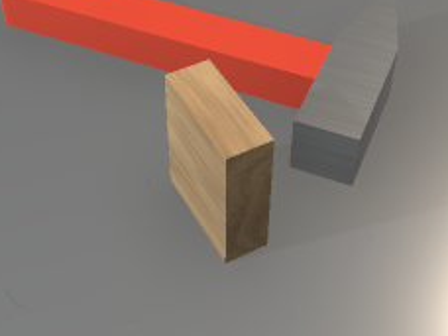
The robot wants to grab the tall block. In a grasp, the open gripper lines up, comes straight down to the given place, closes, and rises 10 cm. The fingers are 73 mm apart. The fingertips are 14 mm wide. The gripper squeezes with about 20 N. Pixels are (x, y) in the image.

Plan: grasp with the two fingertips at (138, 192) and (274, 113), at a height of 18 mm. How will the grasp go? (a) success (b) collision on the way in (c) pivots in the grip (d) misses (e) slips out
a
